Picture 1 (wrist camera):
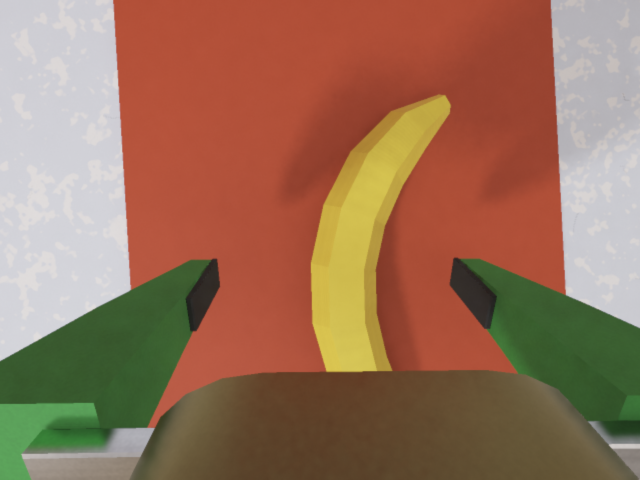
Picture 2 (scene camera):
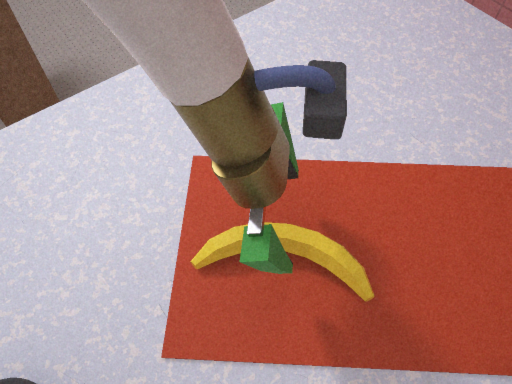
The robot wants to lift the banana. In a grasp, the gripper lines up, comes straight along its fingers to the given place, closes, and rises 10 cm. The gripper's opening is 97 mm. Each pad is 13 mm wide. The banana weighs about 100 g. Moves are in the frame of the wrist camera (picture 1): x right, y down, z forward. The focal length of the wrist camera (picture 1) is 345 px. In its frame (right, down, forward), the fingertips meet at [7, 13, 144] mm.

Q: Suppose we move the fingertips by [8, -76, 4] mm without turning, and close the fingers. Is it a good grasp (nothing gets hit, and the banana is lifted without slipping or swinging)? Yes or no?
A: No

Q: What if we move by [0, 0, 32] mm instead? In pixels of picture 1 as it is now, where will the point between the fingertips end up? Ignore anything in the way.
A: [333, 266]

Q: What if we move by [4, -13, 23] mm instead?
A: [342, 241]

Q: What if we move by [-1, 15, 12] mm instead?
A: [333, 302]

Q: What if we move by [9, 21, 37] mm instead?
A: [350, 304]

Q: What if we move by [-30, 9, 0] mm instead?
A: [265, 292]
